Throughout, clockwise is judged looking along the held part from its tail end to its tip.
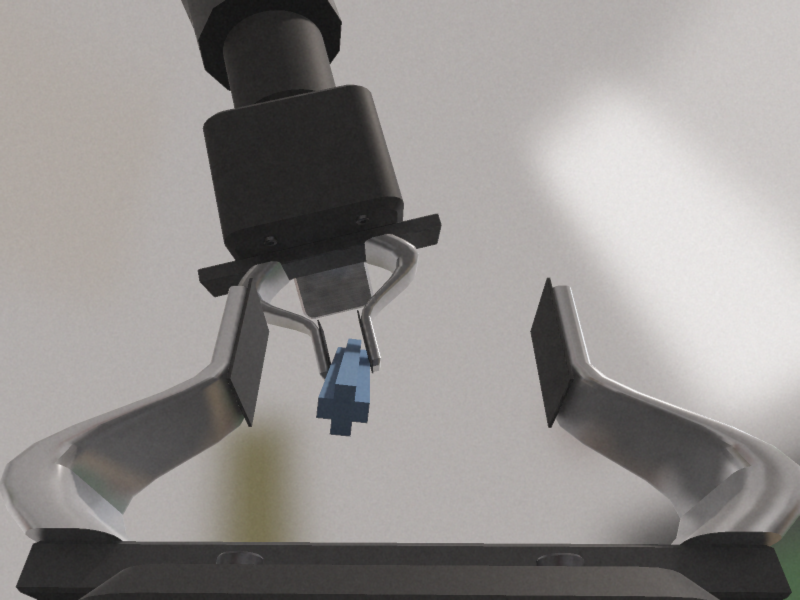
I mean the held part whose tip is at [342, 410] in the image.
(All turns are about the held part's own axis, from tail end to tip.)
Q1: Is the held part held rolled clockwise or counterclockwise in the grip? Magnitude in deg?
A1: 20 degrees counterclockwise
